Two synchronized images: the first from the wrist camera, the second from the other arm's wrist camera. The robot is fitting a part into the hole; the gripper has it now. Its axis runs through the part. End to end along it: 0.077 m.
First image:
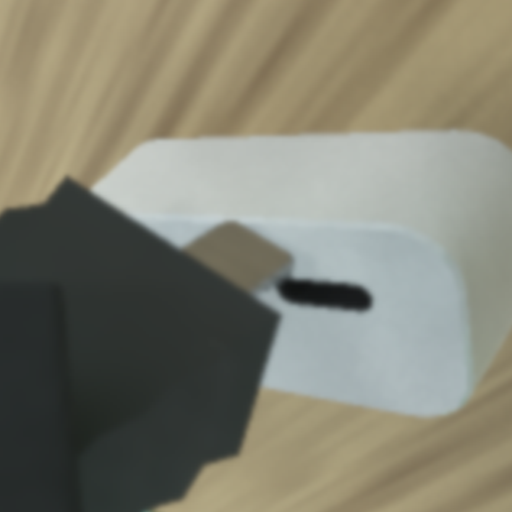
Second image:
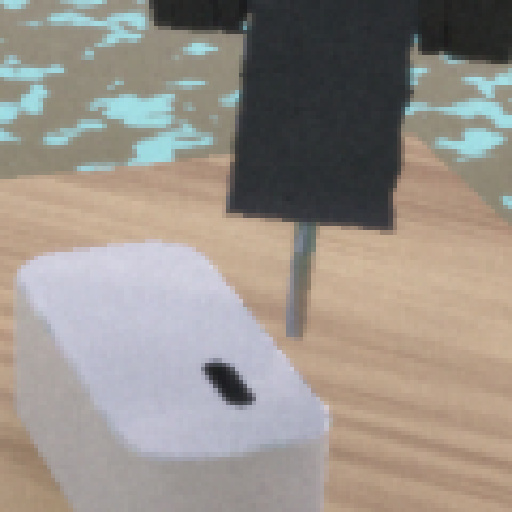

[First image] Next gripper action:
Tilt the part's back end 12 degrees to the right, pivoting on its tip. Twist it 23 degrees anticlockwise, as seen from its back end. Shift the part 7 mm to the right and 4 mm away from the viewer. Then push it straight in.

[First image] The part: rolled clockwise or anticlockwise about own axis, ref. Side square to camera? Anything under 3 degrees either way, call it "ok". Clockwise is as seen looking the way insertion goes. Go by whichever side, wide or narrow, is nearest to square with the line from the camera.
anticlockwise
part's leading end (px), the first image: (260, 244)
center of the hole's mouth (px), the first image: (322, 294)
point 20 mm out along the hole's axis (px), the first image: (212, 435)
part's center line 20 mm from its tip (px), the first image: (96, 352)
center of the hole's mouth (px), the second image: (228, 383)
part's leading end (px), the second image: (294, 327)
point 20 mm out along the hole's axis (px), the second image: (238, 200)
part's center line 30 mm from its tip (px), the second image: (328, 33)
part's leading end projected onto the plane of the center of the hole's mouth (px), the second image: (292, 361)
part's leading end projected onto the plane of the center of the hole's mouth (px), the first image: (281, 221)

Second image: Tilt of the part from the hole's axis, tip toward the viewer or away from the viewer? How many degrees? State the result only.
toward, 12 degrees

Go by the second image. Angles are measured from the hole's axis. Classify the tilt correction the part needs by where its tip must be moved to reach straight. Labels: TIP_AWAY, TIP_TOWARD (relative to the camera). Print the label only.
TIP_AWAY
